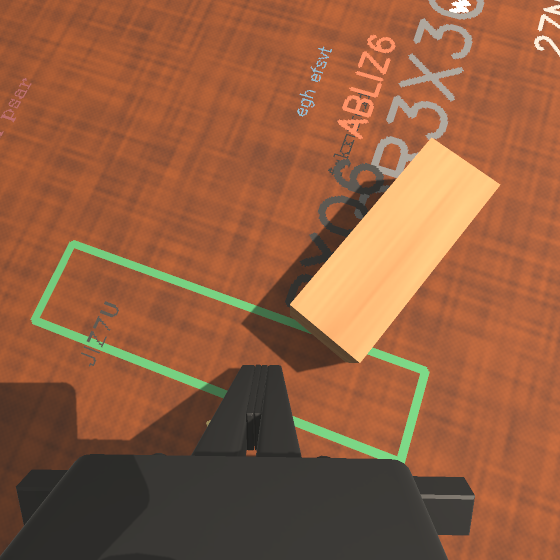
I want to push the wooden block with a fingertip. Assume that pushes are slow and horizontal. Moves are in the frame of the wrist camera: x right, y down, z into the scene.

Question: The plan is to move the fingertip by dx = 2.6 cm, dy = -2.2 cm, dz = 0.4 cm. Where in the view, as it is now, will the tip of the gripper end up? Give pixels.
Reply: (333, 317)

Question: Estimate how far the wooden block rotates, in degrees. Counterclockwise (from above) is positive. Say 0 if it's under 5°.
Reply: 0

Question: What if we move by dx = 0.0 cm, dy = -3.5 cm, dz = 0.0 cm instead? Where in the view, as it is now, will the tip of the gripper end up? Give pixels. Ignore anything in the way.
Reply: (261, 283)

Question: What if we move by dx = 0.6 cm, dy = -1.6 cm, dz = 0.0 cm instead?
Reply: (279, 335)
